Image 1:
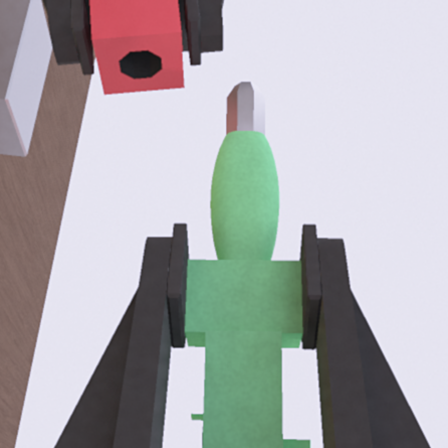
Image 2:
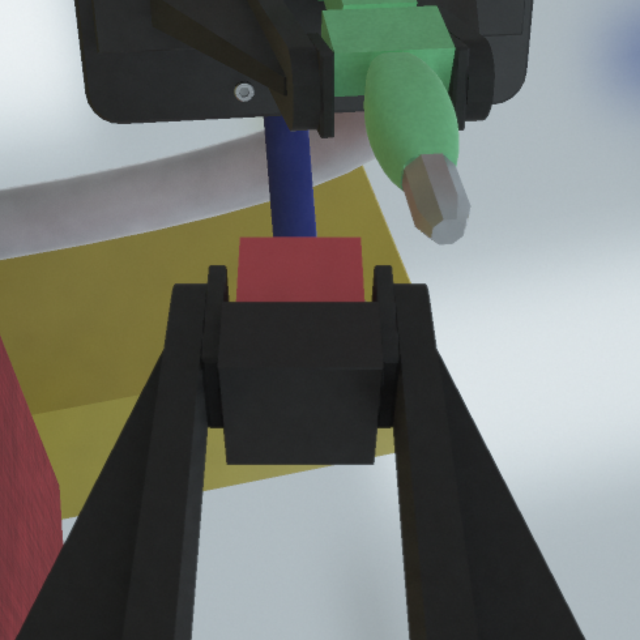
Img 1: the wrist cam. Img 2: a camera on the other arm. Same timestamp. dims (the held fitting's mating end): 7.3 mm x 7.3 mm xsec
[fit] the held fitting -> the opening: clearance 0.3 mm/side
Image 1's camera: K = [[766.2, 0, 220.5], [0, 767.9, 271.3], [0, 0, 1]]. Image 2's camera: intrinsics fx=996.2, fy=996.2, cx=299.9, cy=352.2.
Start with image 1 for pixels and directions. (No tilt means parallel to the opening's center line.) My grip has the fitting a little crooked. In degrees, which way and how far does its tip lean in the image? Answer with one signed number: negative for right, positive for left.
-8°
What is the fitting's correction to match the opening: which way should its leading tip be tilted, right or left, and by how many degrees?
Left, 8 degrees
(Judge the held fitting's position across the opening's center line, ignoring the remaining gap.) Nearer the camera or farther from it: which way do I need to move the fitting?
Nearer the camera.
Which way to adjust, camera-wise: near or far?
Near.
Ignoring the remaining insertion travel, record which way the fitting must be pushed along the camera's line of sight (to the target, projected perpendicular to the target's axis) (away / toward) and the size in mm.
Toward, 7.6 mm
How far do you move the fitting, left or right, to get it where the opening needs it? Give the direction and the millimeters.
19.2 mm left
